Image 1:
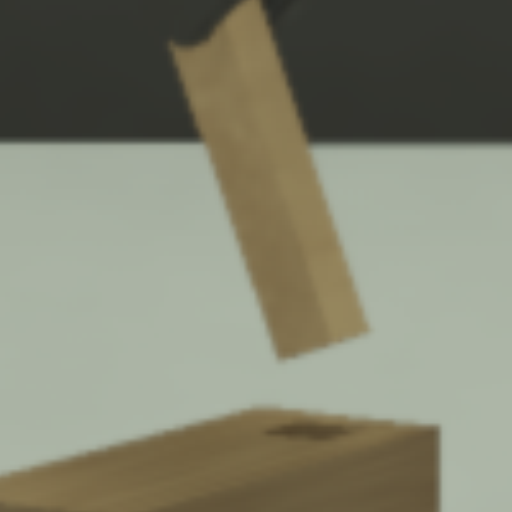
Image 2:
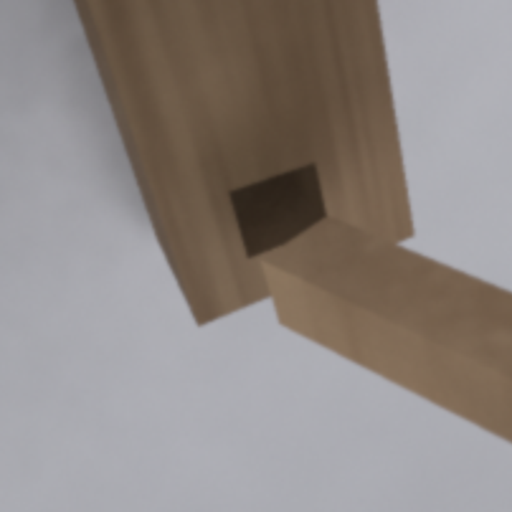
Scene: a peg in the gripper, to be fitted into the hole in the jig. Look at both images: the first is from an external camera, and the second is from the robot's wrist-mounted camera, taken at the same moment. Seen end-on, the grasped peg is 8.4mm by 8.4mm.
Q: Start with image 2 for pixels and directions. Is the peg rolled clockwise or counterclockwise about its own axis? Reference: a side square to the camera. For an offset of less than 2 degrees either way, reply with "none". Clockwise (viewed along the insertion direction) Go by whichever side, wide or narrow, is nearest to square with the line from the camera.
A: Clockwise
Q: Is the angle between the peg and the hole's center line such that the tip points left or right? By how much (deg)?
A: Left, 20.9 degrees
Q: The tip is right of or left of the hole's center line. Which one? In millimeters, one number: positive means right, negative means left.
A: -1
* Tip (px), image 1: (324, 347)
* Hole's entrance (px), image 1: (311, 430)
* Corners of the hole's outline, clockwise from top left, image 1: (257, 433), (300, 421), (365, 428), (323, 440)
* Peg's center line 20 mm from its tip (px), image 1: (271, 188)
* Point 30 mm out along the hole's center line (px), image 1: (311, 182)
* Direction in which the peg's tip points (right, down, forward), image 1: [0.32, 0.95, 0.04]
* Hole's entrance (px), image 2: (281, 210)
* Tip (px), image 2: (304, 269)
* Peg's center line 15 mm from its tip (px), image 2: (411, 318)
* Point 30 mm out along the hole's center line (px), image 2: (394, 372)
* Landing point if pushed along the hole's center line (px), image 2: (272, 221)
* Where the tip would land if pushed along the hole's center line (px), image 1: (324, 430)
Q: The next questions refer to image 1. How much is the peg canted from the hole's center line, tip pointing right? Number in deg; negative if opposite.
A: 18.5
